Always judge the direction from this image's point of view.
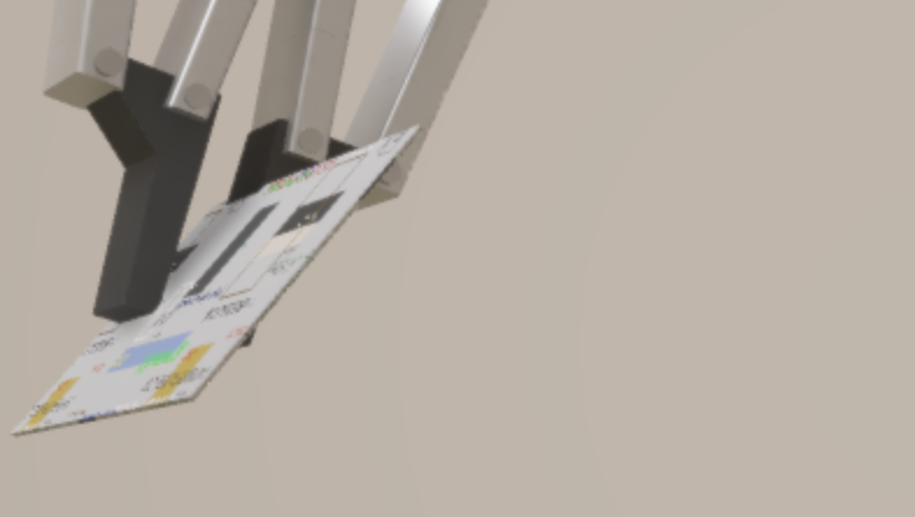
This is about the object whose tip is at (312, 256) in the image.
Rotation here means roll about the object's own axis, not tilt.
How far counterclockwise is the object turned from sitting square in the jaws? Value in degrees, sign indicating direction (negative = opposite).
-23.5
